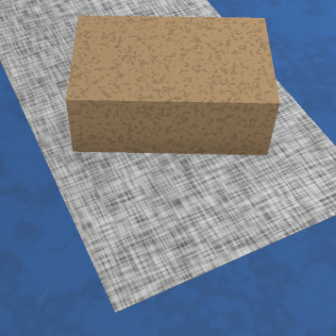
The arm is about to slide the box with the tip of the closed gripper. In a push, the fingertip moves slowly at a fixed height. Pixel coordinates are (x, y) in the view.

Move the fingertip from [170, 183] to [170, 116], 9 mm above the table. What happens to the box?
It slides along with almost no turn.
